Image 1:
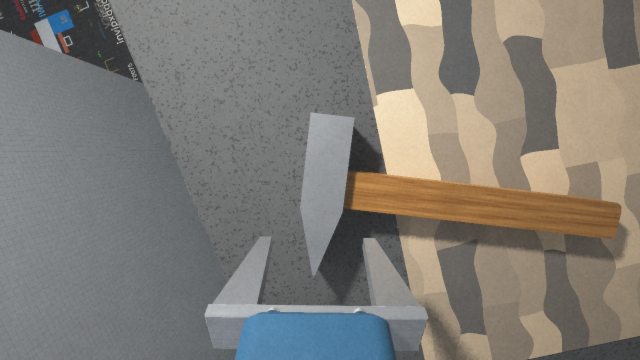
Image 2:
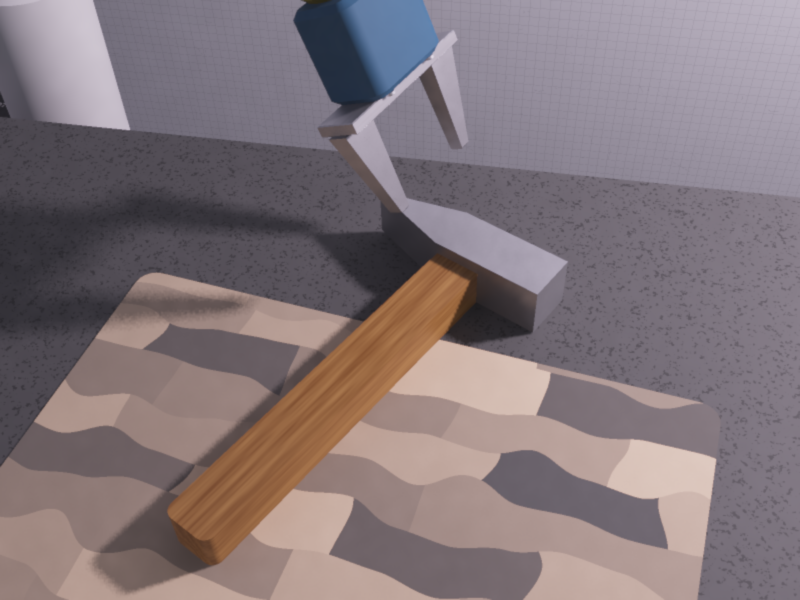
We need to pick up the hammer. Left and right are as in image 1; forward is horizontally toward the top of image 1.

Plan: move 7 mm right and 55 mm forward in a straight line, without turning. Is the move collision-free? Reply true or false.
true
